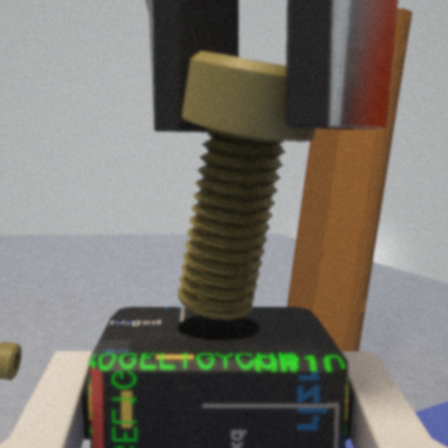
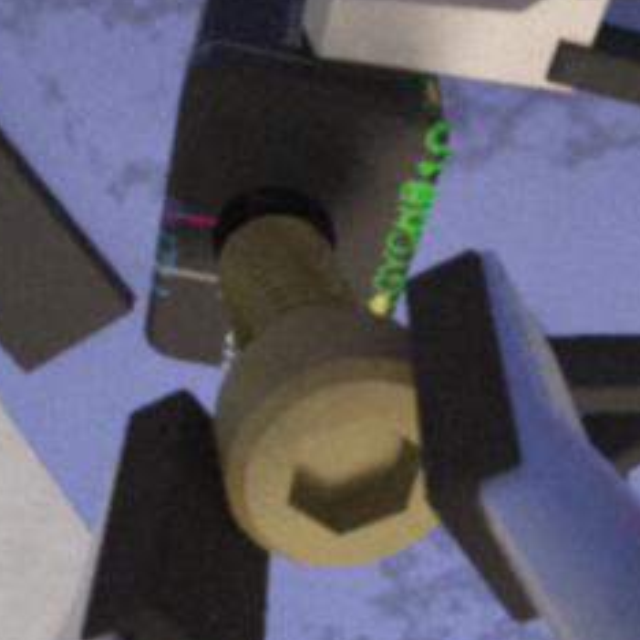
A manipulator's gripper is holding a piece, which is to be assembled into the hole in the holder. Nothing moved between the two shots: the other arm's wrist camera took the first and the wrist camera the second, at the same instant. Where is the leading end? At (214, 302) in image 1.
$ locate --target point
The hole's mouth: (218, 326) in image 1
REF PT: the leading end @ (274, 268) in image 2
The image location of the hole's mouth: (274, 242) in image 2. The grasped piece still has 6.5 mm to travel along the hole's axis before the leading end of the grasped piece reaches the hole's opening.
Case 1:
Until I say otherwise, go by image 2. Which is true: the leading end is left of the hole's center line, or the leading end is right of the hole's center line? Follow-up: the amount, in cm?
Right, 0.03 cm

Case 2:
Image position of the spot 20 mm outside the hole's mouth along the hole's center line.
(269, 308)

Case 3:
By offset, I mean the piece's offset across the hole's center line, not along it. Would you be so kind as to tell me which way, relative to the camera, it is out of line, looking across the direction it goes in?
Away from the camera

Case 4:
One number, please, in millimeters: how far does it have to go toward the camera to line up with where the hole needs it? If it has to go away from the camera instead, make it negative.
+1.1 mm

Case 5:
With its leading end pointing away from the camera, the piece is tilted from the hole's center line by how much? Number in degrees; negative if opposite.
8

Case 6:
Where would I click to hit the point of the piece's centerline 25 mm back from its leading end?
(301, 338)

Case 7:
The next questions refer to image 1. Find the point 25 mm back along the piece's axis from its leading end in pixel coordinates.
(231, 210)

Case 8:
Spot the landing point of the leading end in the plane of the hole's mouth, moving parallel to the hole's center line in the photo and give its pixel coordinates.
(214, 327)

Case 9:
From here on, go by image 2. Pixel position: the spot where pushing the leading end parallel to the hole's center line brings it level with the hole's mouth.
(276, 248)

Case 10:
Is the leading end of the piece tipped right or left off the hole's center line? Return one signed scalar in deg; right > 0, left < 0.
-11

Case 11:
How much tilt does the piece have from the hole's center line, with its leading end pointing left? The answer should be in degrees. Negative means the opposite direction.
11
